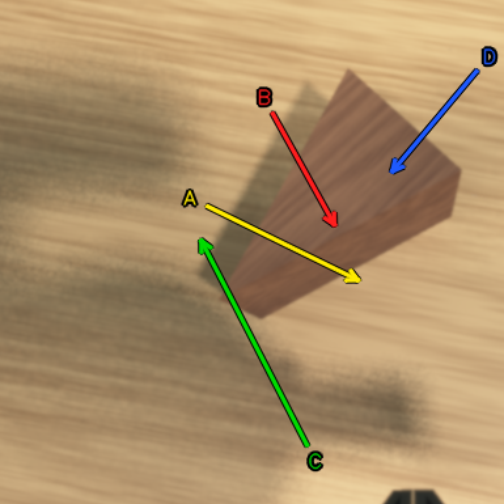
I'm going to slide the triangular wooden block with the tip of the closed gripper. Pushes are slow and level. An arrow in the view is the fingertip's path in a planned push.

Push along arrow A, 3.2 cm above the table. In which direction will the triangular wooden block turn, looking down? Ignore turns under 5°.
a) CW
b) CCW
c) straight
b
